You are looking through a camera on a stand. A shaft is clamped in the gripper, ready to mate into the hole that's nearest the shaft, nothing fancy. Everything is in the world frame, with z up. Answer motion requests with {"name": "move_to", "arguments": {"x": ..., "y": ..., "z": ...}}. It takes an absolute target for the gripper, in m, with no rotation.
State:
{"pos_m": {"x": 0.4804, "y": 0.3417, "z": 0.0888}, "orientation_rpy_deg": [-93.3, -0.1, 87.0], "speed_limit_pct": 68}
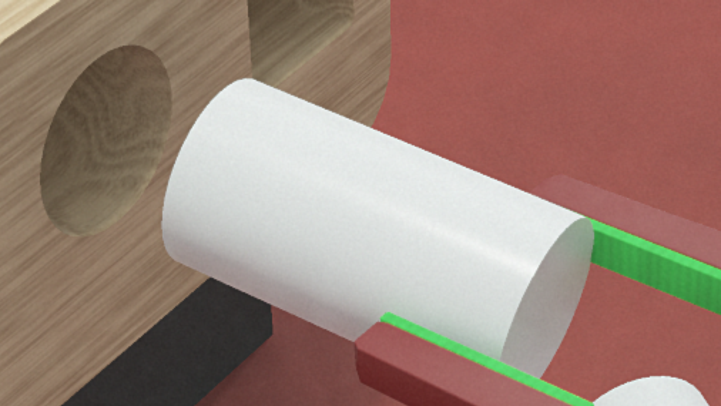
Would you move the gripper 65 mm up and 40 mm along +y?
{"name": "move_to", "arguments": {"x": 0.4804, "y": 0.3817, "z": 0.1538}}
